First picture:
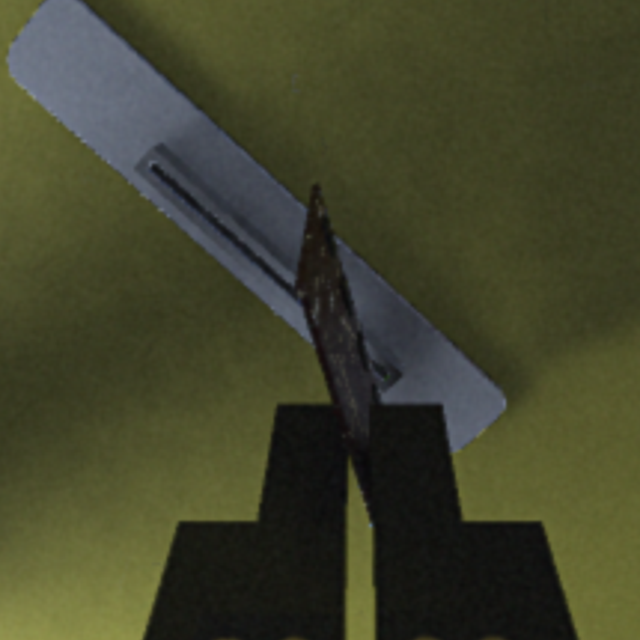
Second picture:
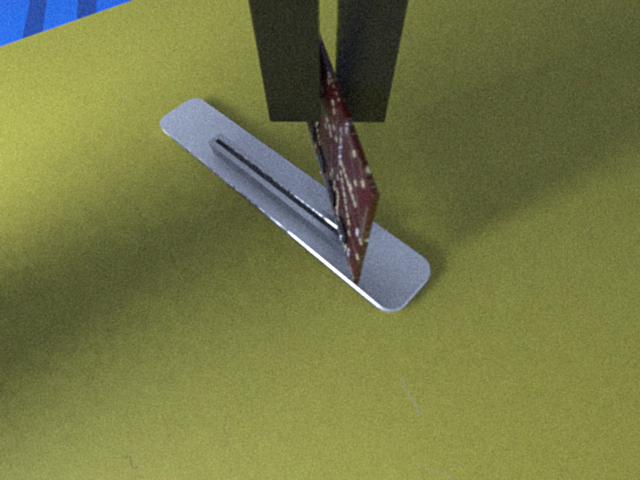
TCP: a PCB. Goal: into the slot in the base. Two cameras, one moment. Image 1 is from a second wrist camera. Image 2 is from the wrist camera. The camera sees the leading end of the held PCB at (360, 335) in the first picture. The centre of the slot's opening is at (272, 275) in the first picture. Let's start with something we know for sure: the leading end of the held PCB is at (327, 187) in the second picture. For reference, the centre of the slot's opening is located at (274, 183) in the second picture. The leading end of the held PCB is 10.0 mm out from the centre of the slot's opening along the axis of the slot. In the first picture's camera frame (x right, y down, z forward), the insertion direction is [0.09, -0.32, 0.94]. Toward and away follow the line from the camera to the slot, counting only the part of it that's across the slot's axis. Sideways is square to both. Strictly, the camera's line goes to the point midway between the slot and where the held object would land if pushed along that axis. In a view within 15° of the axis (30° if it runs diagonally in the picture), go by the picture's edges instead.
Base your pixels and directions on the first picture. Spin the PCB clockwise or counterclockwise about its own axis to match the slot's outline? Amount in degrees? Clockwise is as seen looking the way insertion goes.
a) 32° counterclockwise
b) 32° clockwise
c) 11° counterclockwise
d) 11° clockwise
a

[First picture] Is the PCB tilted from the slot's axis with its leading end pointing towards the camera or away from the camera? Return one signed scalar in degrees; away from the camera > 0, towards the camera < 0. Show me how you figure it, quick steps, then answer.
Leading end at (360, 335)
50 mm back along its center line: (361, 468)
If it were straight, that would be at (336, 449)
The difference has a component of 9.9 px away from the camera
At about 4.88 px/mm, that's 9.9 / 4.88 = 2.0 mm
Its back end leans asin(2.0 / 50) = 2° that way, so its leading end points towards the camera
So: -2

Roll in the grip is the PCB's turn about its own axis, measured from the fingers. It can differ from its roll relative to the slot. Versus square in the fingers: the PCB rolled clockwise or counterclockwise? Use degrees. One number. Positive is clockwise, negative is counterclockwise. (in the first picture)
-14

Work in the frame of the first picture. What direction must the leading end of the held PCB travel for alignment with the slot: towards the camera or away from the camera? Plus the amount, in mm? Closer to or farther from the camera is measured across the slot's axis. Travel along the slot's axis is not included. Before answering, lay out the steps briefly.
The first picture: leading end at (360, 335), slot at (272, 275)
The second picture: leading end at (327, 187), slot at (274, 183)
Let g be the gap along the axis, d the offset away from the first picture's camera, and s the offset to the right in the first picture
s ≈ 25.1 mm
In the first picture it looks 2.3 mm out along the axis: 0.38 g + 0.91 d - 0.15 s = 2.3
In the second picture it looks -6.8 mm out along the axis: 0.65 g - 0.59 d - 0.47 s = -6.8
Solving: g = 10.0 mm, d = 2.5 mm
So: 2.5 mm towards

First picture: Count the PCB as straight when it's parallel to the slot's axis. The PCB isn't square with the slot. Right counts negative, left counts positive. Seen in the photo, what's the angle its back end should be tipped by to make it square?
6°

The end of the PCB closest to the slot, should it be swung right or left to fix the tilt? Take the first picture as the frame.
It should be swung right.
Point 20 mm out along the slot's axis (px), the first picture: (255, 304)
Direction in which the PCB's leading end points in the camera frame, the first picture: [0.00, -0.39, 0.92]
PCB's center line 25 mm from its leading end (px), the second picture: (327, 141)
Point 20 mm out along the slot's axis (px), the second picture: (263, 148)
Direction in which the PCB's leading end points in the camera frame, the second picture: [0.00, 0.44, 0.90]
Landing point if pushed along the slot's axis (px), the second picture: (329, 203)
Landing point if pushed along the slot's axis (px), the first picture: (363, 319)
